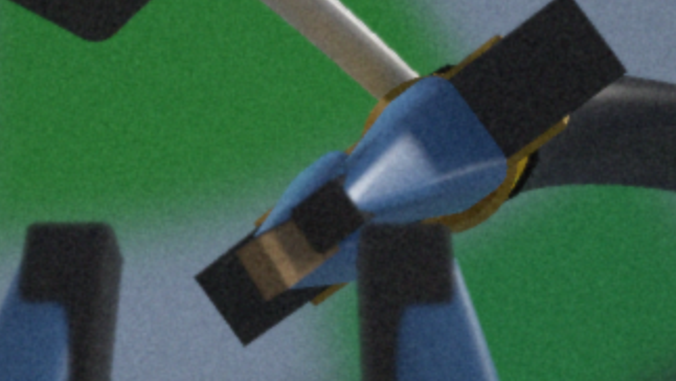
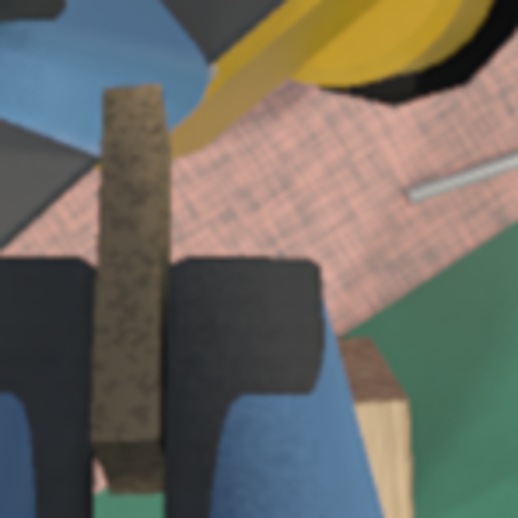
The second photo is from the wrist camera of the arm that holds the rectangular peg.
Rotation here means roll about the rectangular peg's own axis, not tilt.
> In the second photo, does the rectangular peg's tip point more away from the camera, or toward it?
Away
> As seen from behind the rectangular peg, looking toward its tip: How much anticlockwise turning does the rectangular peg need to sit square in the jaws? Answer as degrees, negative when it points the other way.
-4
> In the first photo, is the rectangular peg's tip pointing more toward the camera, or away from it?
Toward
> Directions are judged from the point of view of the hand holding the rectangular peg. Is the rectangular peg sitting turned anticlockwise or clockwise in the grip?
Anticlockwise
